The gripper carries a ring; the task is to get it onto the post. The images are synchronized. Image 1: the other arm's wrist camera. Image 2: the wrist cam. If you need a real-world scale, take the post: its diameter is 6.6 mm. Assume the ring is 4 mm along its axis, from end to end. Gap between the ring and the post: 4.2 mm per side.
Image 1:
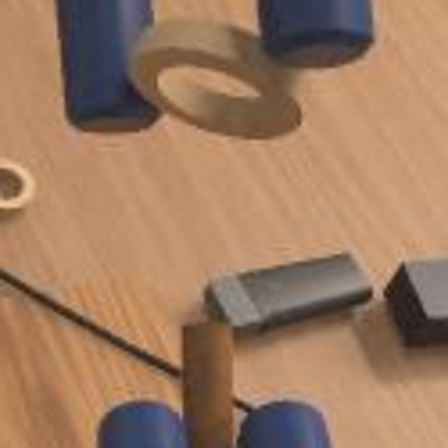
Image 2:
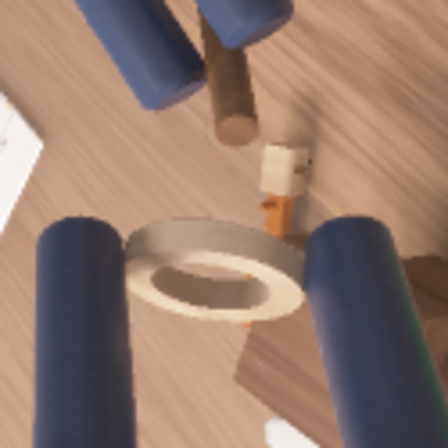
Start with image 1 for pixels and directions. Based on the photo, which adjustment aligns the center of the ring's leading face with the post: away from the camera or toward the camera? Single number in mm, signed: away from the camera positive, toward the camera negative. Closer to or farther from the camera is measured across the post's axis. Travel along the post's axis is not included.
8.4

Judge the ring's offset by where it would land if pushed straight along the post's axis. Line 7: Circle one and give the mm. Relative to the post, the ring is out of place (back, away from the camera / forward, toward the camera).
Forward, toward the camera, 8.4 mm

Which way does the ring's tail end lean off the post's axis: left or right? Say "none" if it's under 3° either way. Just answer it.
right

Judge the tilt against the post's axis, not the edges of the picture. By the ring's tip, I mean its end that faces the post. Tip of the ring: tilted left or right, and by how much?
Left by 19°

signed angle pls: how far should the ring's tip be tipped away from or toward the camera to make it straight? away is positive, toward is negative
+6°

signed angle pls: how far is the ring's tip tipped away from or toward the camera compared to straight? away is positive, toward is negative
-6°

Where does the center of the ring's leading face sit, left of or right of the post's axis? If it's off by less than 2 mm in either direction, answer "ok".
ok
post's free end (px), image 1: (206, 326)
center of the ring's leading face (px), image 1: (213, 97)
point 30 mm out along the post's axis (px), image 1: (201, 105)
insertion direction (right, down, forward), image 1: [0.00, 0.99, -0.15]
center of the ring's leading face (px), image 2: (214, 256)
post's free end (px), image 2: (237, 131)
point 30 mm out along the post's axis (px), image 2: (263, 294)
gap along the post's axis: 28.0 mm
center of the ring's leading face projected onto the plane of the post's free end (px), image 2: (195, 105)
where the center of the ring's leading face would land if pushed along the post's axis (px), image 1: (218, 316)

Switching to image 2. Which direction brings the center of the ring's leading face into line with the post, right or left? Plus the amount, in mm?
right, 5.5 mm

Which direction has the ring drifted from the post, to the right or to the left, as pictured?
It has drifted to the left.
